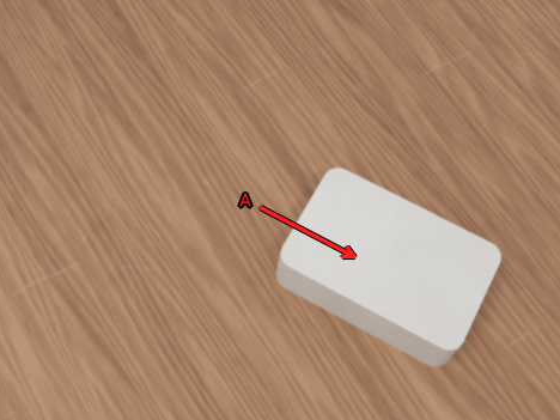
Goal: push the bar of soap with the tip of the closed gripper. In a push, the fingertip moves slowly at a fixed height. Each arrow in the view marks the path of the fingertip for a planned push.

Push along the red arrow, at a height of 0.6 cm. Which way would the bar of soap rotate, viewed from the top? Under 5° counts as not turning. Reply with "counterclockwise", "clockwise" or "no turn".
no turn
